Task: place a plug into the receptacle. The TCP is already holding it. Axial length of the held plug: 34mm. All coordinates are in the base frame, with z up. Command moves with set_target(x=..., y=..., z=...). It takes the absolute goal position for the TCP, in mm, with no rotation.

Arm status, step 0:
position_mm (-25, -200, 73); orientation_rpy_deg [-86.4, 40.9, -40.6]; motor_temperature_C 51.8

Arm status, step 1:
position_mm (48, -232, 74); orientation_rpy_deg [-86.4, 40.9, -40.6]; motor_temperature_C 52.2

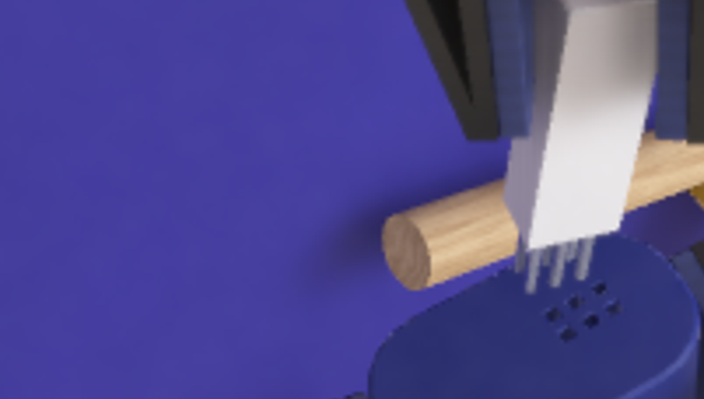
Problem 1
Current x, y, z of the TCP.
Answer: (48, -232, 74)
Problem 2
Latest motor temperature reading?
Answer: 52.2 C
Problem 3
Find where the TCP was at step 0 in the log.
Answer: (-25, -200, 73)
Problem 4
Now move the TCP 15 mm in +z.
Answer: set_target(x=48, y=-232, z=89)
